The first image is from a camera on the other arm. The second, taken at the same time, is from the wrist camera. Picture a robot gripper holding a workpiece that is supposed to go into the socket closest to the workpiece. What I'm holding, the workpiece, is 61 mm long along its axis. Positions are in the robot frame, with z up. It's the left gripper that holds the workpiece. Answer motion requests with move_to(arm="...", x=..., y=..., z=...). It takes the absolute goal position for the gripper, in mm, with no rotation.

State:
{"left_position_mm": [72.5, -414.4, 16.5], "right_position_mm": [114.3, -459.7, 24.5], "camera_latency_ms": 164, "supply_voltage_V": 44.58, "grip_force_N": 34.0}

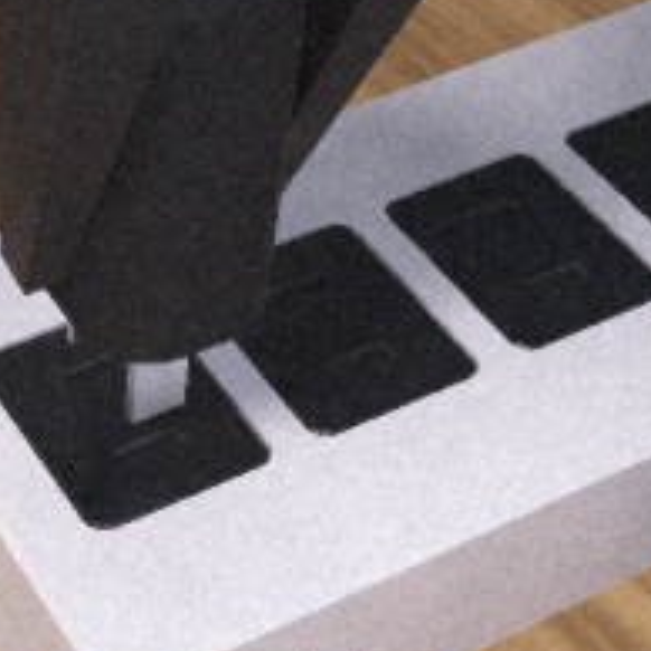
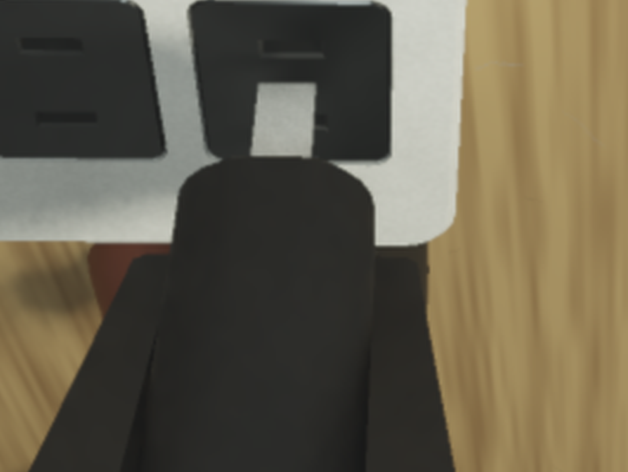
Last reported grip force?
34.0 N
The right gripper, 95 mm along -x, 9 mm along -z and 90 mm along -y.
move_to(arm="right", x=19.3, y=-549.7, z=15.5)
